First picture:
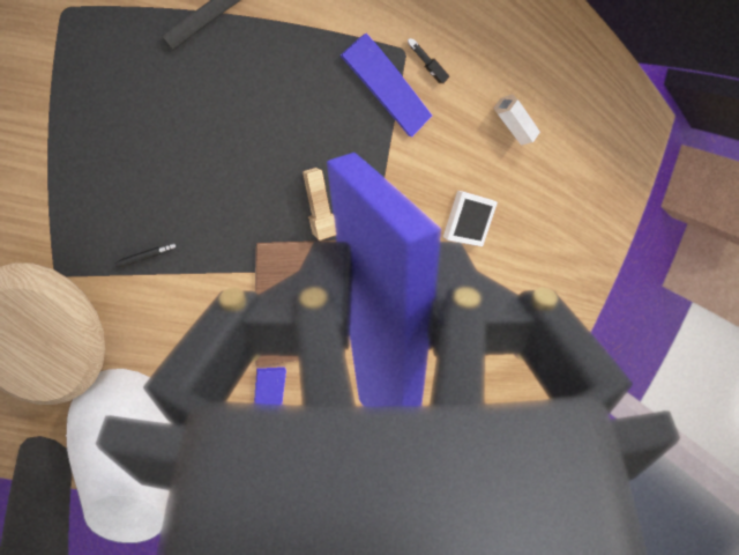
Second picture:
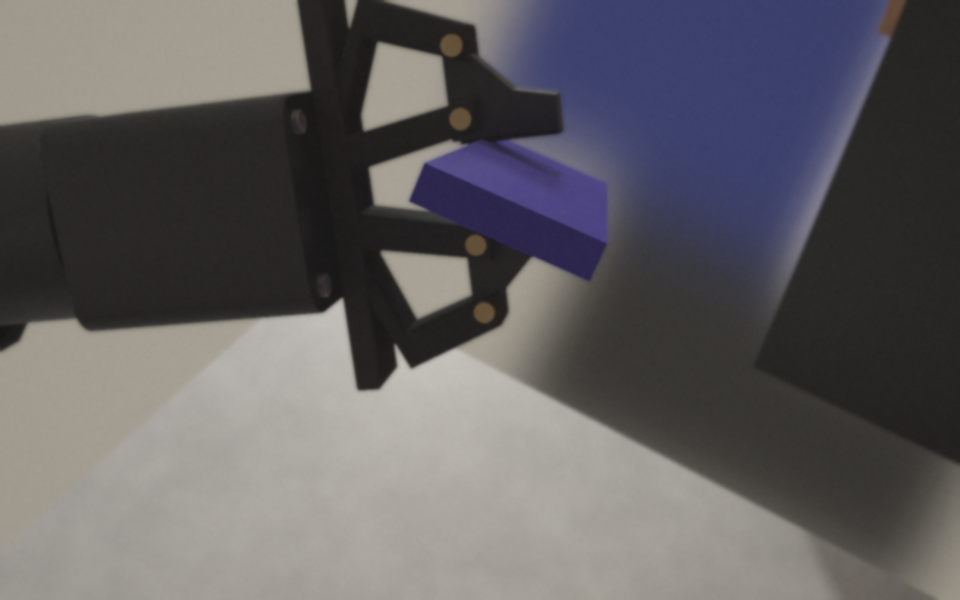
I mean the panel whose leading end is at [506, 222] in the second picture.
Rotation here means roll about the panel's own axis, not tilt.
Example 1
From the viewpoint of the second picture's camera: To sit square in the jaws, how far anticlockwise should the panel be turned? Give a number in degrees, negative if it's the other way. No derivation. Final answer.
29.7

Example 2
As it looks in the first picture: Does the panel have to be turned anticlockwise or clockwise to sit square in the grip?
Clockwise
